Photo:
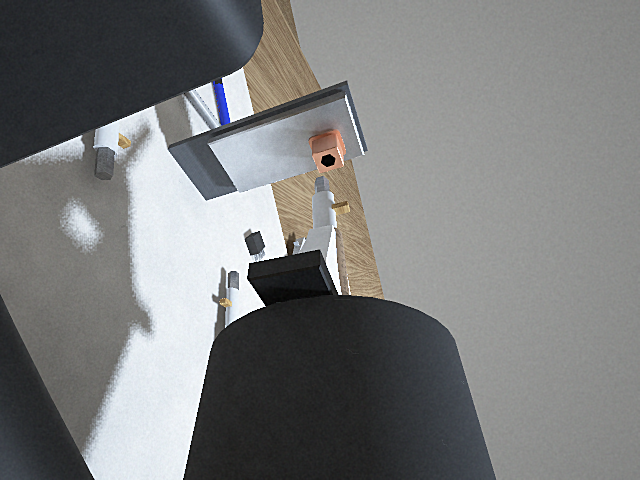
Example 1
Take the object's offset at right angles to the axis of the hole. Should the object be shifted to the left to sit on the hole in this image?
No

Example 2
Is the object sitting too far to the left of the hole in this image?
Yes

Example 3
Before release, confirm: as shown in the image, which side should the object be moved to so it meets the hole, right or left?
Right

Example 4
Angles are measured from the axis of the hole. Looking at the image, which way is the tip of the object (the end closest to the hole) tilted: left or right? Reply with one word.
left

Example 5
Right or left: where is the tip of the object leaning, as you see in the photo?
left

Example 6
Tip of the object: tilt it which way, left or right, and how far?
2° to the right
